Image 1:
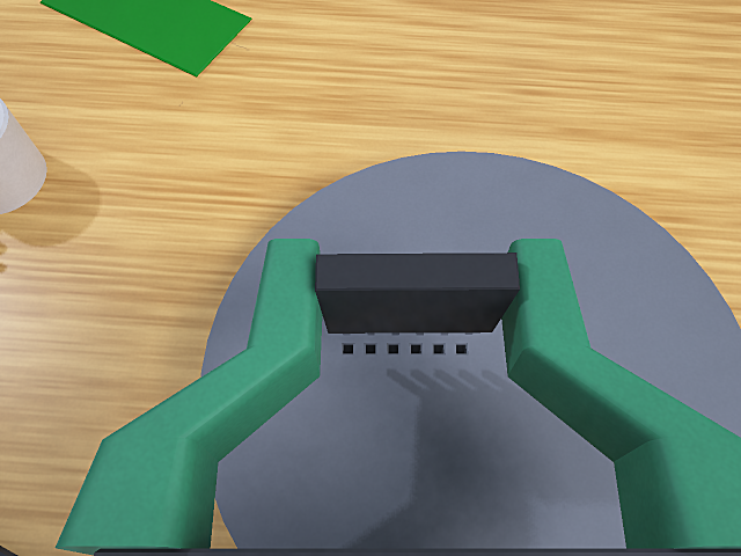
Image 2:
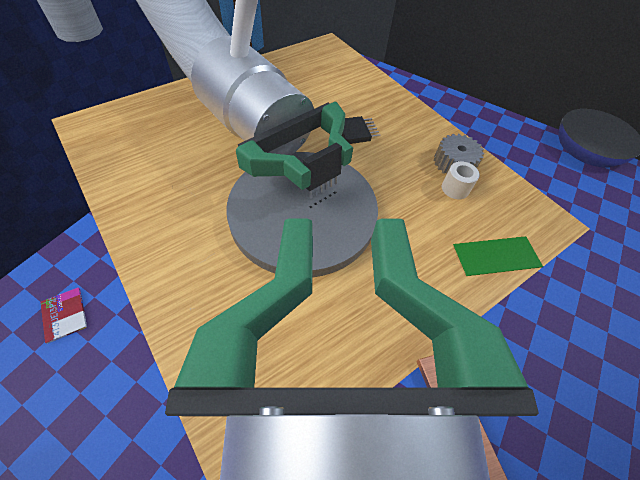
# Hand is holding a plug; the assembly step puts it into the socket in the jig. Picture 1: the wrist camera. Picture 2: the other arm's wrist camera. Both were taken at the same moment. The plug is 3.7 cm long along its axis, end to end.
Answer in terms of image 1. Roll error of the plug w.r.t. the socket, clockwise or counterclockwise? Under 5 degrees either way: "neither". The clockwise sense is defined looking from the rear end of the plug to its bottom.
neither
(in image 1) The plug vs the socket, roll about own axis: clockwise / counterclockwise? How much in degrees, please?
0 degrees
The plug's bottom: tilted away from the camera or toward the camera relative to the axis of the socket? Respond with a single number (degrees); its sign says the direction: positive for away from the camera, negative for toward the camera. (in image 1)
+8
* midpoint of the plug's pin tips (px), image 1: x=407, y=331
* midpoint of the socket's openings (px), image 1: x=404, y=348
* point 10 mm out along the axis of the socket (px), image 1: x=407, y=331
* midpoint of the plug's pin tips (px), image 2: x=323, y=190
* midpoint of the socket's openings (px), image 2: x=323, y=199
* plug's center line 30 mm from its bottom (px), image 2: x=322, y=160
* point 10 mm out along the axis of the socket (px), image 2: x=323, y=191
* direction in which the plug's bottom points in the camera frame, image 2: [0.03, 0.64, 0.77]
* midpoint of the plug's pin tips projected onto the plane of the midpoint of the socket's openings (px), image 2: x=322, y=199
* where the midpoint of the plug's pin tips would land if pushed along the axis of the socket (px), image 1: x=405, y=349
